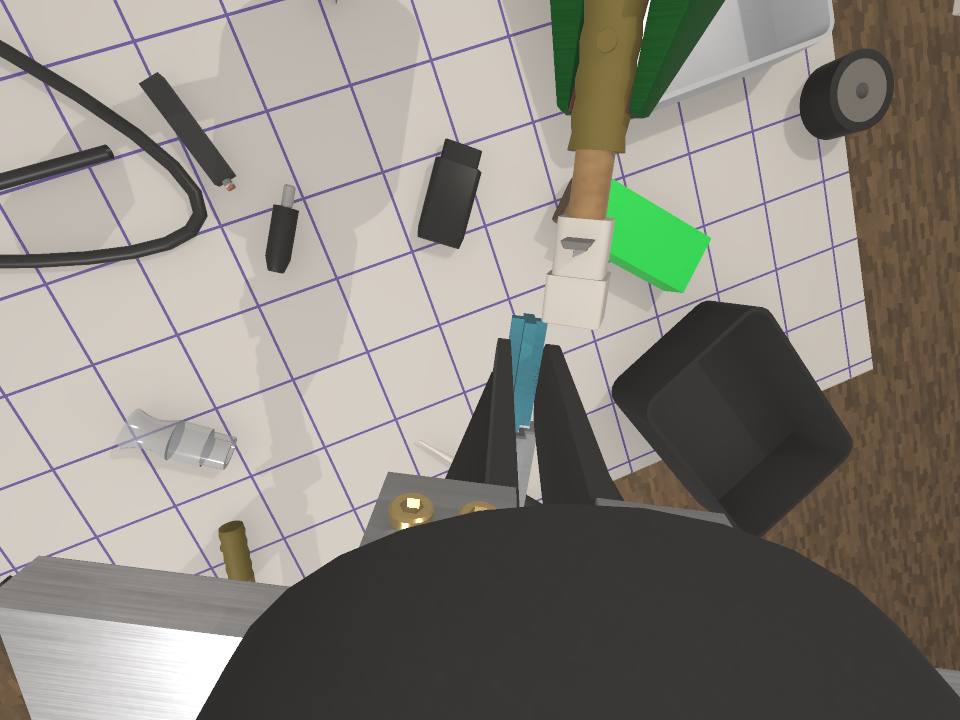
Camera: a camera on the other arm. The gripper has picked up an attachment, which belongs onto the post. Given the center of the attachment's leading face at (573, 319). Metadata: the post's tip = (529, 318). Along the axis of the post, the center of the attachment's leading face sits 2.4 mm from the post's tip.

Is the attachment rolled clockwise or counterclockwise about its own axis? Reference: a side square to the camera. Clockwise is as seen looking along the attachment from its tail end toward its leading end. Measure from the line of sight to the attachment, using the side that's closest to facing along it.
clockwise

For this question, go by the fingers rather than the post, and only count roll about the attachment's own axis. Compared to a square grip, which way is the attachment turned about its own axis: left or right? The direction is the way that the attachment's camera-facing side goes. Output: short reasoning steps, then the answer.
Across its leading end, its midline runs from (546, 315) to (601, 323)
Square in the fingers, that would run from (549, 313) to (599, 325)
So it's rolled about 19° right
=> right

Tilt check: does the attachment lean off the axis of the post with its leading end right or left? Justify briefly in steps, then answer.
Leading end at (573, 319)
50 mm back along its center line: (602, 105)
If it were straight, that would be at (615, 107)
The difference has a component of 13.4 px left
At about 4.52 px/mm, that's 13.4 / 4.52 = 3.0 mm
Its tail end leans asin(3.0 / 50) = 3° that way, so its leading end points right
=> right

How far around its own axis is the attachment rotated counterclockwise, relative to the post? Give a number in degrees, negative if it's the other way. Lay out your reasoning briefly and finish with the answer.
Across its leading end, its midline runs from (546, 315) to (601, 323)
Matched to the post, that would run from (545, 317) to (601, 321)
So it's rolled about 17° clockwise
=> -17
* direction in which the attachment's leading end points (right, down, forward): [-0.06, 0.93, 0.36]
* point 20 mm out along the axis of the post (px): (541, 244)
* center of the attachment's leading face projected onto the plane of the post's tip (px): (571, 328)
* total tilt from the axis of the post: 3°
